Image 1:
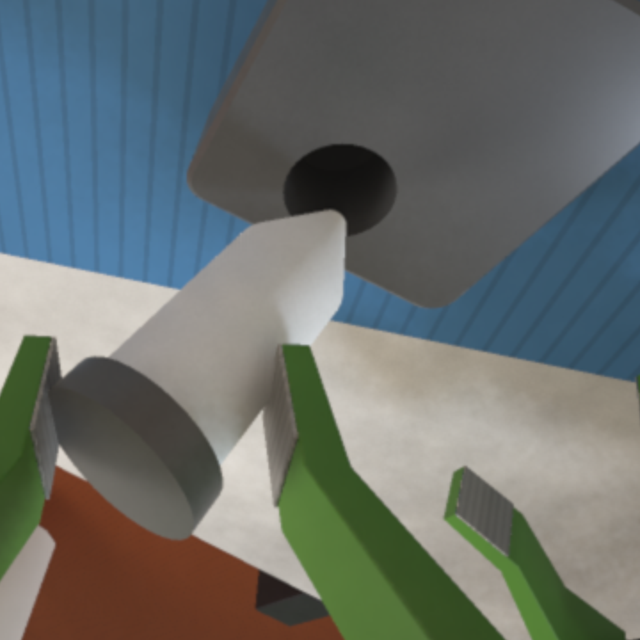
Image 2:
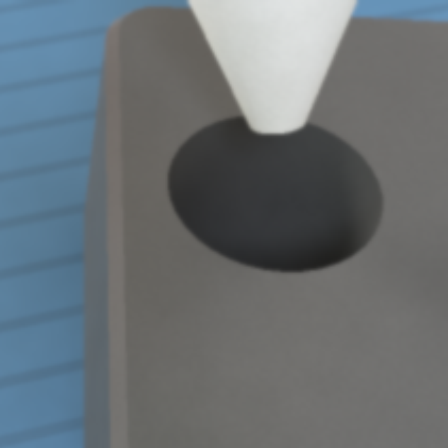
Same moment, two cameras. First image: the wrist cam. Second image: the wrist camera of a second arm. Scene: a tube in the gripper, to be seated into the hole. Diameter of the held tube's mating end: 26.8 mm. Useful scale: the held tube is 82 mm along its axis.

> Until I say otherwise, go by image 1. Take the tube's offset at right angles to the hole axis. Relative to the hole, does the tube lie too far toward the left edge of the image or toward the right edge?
It lies too far toward the left edge.

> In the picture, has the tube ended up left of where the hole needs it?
Yes

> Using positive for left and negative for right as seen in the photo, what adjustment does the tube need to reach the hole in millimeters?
-1.4 mm

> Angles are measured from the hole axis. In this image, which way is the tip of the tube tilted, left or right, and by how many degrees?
Right, 25 degrees

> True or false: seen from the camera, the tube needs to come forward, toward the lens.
True

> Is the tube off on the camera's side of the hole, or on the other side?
the other side

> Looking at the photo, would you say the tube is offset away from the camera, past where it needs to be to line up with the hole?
Yes
